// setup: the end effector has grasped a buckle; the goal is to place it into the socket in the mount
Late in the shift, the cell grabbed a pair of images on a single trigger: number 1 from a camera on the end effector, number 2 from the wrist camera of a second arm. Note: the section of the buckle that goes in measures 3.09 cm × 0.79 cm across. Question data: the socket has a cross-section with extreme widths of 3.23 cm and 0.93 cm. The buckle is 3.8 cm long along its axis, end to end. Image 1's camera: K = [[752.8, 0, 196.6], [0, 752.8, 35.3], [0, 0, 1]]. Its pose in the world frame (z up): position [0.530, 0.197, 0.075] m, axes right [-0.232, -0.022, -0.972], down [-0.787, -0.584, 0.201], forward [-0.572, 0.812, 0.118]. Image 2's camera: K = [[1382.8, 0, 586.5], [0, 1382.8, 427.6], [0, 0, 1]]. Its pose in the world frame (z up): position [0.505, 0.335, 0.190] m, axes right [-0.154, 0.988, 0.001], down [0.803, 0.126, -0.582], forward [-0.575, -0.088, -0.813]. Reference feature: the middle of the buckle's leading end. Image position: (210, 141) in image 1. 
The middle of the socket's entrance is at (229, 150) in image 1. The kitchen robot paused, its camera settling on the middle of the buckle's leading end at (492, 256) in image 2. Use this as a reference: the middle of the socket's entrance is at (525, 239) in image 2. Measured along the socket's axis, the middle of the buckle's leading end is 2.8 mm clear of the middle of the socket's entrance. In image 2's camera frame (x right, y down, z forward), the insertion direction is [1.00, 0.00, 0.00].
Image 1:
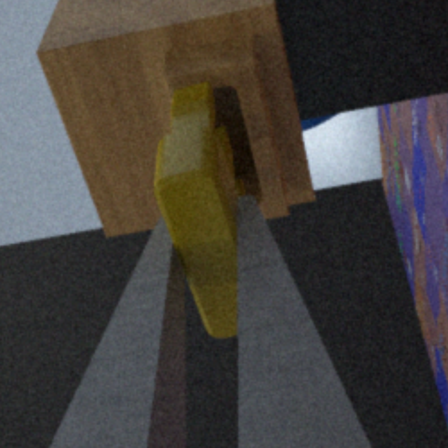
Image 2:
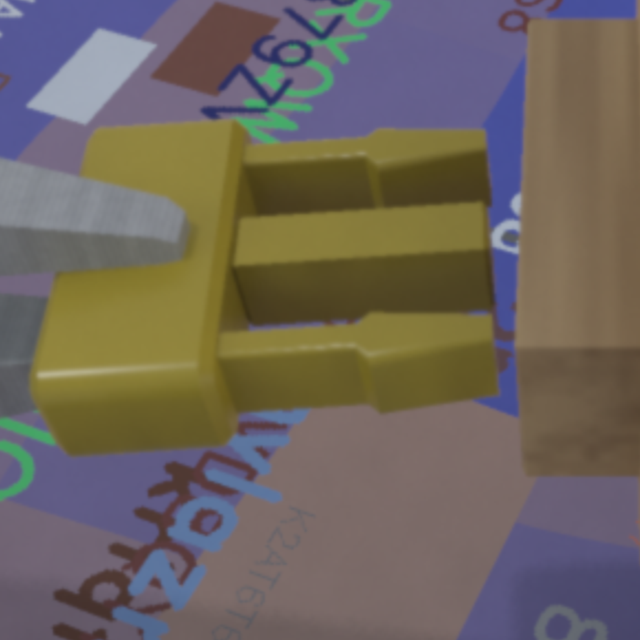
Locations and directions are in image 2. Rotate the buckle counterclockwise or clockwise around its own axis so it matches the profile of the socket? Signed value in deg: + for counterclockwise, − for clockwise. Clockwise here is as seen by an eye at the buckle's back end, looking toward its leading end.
-3
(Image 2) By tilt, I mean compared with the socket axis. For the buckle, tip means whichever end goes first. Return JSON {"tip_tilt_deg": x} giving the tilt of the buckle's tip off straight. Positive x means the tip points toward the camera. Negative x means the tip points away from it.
{"tip_tilt_deg": -2}
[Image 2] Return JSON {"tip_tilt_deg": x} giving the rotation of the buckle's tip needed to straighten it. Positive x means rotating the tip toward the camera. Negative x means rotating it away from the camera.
{"tip_tilt_deg": 2}
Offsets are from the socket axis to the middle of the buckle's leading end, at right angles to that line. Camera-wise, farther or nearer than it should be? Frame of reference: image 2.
Nearer
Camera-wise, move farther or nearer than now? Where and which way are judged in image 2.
Farther
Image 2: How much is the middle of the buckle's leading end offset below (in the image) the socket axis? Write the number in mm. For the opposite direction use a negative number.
1.6
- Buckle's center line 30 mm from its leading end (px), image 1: (212, 230)
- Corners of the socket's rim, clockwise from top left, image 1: (191, 93), (235, 84), (265, 203), (224, 210)
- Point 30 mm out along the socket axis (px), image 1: (233, 247)
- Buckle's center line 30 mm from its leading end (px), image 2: (166, 278)
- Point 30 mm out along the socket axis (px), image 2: (214, 239)
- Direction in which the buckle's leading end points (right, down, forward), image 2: [1.00, -0.07, 0.02]
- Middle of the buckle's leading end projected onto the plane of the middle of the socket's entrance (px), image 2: (522, 256)
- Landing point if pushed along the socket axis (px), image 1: (210, 134)
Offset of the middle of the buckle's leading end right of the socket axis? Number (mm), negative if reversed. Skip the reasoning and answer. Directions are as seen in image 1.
-4.2
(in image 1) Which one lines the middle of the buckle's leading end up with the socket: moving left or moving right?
Right
